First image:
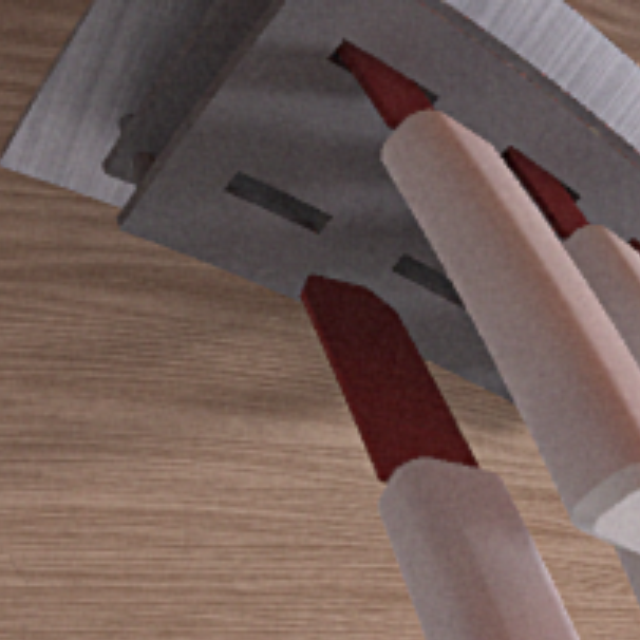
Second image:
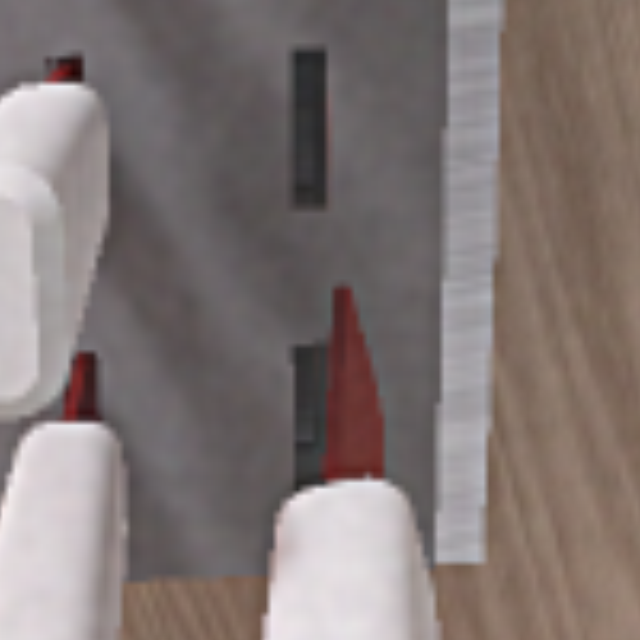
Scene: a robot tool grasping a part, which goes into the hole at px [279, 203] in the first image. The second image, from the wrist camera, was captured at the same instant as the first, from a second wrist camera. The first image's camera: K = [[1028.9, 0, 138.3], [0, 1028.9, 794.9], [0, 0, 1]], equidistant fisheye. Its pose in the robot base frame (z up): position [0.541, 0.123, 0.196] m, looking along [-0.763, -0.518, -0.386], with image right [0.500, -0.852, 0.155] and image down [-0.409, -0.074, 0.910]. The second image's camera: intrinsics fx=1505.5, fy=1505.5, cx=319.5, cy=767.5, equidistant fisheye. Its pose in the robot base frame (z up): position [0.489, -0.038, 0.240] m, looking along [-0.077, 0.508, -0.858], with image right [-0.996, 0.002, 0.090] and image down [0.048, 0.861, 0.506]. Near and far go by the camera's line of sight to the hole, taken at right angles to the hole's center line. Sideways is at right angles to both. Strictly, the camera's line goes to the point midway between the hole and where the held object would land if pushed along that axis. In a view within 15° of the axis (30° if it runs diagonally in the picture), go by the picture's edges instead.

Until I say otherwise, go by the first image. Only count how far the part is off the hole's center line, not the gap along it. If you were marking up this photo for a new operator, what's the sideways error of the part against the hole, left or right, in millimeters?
Right, 4 mm

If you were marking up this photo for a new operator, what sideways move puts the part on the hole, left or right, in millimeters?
Left, 4 mm

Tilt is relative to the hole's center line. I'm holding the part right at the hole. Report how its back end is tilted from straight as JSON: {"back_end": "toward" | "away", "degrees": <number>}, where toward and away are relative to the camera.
{"back_end": "toward", "degrees": 10}

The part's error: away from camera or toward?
Away from the camera.

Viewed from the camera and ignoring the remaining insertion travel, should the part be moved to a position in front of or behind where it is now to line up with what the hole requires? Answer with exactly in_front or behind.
in_front

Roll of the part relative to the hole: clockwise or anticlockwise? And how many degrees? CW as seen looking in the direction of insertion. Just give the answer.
15° anticlockwise

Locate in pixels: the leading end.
(337, 281)

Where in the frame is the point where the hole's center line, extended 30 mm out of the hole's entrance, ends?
(324, 304)

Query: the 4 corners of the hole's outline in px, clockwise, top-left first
(238, 170), (333, 216), (318, 234), (222, 190)

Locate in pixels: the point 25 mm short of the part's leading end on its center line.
(374, 353)

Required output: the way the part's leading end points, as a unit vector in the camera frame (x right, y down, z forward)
[-0.10, -0.84, 0.53]

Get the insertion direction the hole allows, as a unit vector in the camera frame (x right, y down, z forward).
[-0.16, -0.91, 0.39]

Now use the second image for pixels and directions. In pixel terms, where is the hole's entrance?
(310, 420)

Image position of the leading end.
(359, 330)

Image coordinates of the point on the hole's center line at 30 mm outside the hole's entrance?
(331, 493)

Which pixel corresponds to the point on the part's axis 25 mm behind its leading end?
(358, 407)

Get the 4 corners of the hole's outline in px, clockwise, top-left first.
(292, 344), (328, 343), (328, 493), (294, 494)

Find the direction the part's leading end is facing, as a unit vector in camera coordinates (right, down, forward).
[0.03, -0.61, 0.79]

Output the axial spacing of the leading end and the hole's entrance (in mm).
9

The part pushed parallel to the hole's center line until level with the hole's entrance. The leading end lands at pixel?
(351, 314)

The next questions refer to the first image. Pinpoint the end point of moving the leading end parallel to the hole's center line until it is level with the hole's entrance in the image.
(324, 253)

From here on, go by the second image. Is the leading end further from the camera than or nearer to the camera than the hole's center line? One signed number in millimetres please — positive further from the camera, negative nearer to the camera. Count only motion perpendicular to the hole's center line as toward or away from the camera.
-12

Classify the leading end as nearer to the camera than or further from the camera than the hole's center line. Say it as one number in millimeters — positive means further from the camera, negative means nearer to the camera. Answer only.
-12
